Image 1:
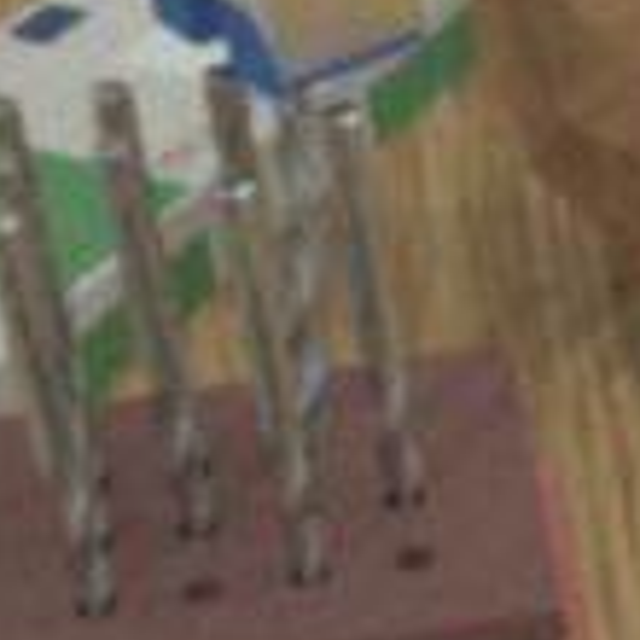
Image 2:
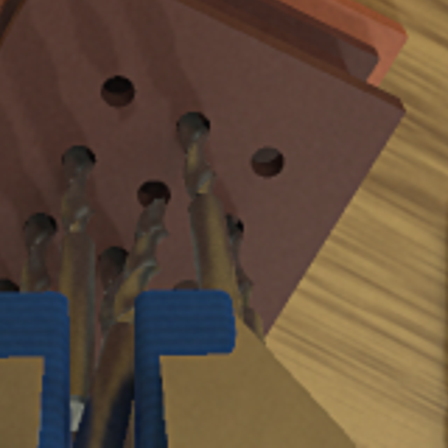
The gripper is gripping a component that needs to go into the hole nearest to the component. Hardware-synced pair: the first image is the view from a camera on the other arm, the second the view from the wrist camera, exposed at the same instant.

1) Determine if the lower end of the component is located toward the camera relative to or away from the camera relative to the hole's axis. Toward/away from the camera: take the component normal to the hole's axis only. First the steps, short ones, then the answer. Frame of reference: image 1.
Image 1: leading end at (311, 437), hole at (301, 513)
Image 2: leading end at (157, 213), hole at (153, 195)
Let g be the gap along the axis, d the offset away from image 1's camera, and s the offset to the right in image 1
s ≈ 2.0 mm
In image 1 it looks 6.0 mm out along the axis: 0.82 g + 0.57 d = 6.0
In image 2 it looks 0.2 mm across the axis (right is positive): -0.87 d + 0.5 s = 0.2
Solving: g = 6.7 mm, d = 0.9 mm
So: away

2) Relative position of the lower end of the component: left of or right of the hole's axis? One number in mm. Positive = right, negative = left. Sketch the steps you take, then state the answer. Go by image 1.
Leading end at (311, 437), hole at (301, 513)
Gap along the axis ≈ 6.7 mm
Pushed straight in, it lands at (323, 503)
Its miss has a component of 23.8 px right
Scale that way ≈ 12.03 px/mm
Offset = 23.8 / 12.03 = 2.0 mm
So: 2.0

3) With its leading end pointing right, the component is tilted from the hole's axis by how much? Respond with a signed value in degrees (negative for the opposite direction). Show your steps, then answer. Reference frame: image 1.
Leading end at (311, 437)
20 mm back along its center line: (297, 201)
If it were straight, that would be at (271, 226)
The difference has a component of 30.9 px right
At about 12.75 px/mm, that's 30.9 / 12.75 = 2.4 mm
Its back end leans asin(2.4 / 20) = 7° that way, so its leading end points left
So: -7

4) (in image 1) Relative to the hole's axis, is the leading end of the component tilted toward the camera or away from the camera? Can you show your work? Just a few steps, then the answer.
If it were straight, the component would be seen about 56° from end-on
It's seen about 69° from end-on
Its back end leans 69 - 56 = 13° away from the camera, so its leading end points toward the camera
So: toward
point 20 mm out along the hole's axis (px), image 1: (261, 309)
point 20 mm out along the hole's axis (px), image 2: (163, 320)
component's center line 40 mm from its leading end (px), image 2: (101, 434)
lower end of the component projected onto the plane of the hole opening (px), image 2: (154, 176)

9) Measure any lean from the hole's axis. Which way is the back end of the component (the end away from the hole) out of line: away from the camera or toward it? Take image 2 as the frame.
Toward it

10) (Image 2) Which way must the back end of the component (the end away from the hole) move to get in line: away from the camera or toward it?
Away from the camera

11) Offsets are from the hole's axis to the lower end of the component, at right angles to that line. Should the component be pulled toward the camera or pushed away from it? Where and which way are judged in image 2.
pushed

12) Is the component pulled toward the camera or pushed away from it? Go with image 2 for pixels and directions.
pulled
